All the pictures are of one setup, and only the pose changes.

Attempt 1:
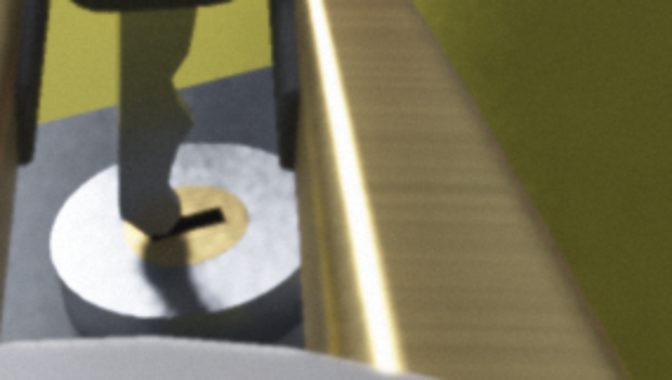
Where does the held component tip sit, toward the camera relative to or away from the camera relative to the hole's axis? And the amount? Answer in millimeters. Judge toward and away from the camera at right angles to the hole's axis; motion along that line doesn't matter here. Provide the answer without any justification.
Toward, 0.1 mm
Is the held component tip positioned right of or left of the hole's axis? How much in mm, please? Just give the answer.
Left, 3.5 mm
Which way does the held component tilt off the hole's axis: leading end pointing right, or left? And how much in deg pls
Left, 9°
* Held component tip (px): (154, 227)
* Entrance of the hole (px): (186, 224)

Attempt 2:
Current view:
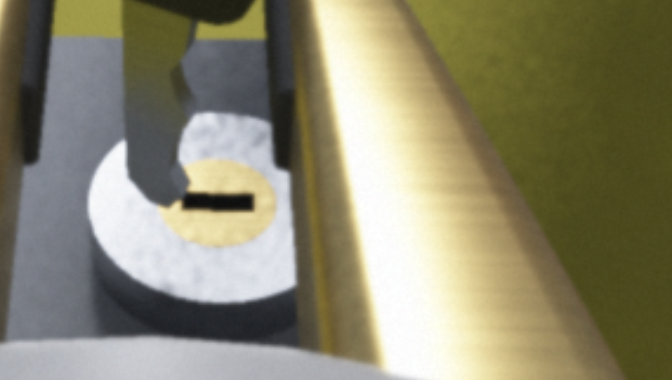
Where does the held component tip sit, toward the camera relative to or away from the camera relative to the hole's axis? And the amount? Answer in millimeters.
Toward, 6.1 mm
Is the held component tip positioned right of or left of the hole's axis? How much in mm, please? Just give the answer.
Left, 6.2 mm
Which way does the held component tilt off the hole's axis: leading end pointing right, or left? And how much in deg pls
0°
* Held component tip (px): (163, 198)
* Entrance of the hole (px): (217, 202)
